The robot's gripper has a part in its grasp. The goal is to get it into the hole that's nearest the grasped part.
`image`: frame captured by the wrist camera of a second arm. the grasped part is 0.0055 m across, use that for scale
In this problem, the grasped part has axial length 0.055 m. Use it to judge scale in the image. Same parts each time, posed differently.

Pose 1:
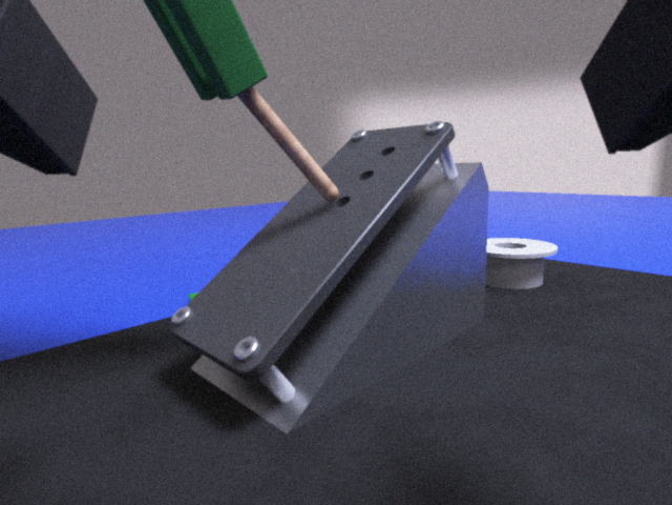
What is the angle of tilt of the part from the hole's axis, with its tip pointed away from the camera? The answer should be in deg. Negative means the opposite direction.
-15
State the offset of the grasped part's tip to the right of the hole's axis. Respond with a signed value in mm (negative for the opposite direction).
-2
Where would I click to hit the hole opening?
(342, 201)

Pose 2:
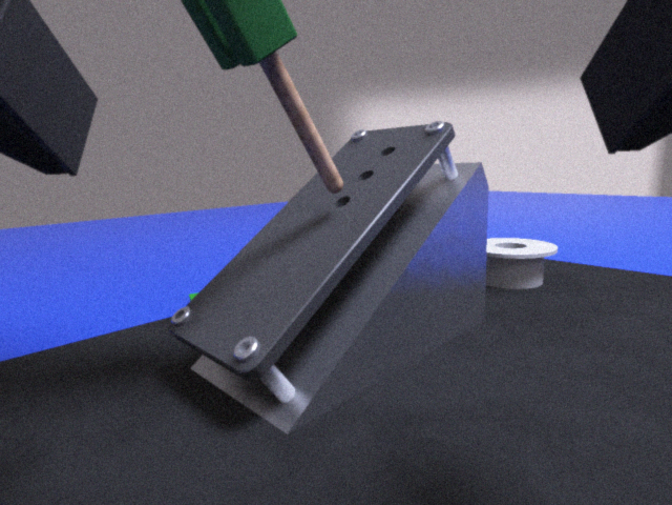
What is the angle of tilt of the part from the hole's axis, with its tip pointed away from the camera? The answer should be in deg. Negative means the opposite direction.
0
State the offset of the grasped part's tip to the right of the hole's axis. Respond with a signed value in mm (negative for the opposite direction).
0
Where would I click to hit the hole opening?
(342, 201)
